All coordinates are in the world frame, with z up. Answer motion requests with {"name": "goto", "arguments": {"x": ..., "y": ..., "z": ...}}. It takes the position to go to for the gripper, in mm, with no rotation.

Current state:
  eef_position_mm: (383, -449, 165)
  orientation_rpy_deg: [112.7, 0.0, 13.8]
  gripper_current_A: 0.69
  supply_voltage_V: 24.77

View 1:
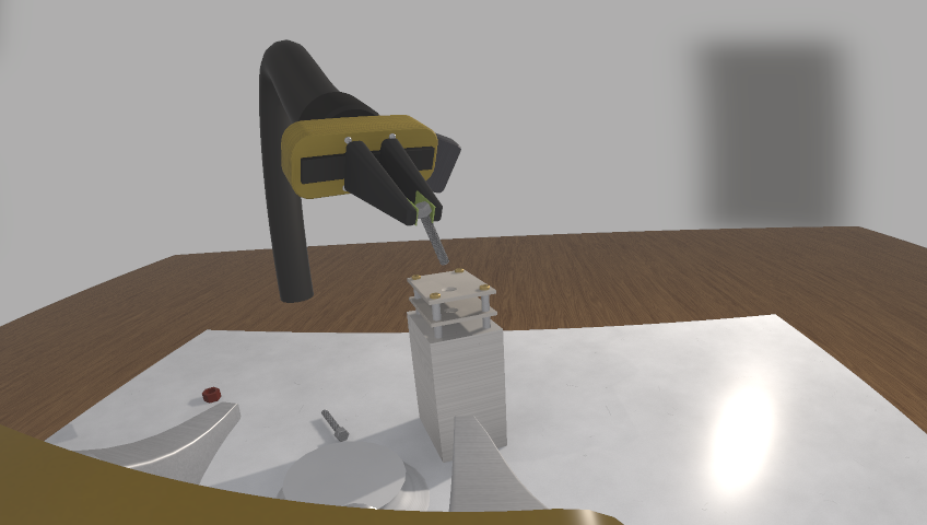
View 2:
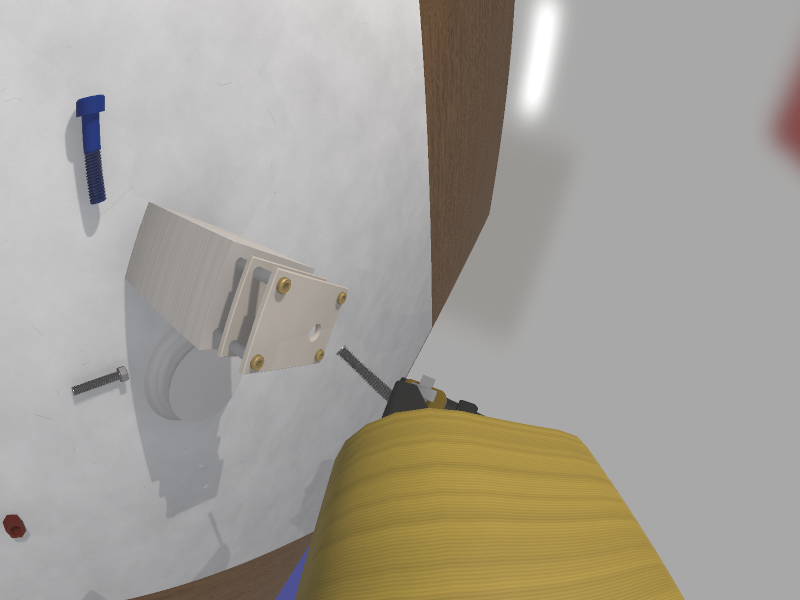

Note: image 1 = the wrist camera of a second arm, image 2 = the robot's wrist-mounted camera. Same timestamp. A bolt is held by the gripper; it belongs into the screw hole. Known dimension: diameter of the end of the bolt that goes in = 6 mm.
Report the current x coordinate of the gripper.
383 mm
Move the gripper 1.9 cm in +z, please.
{"name": "goto", "arguments": {"x": 383, "y": -449, "z": 184}}
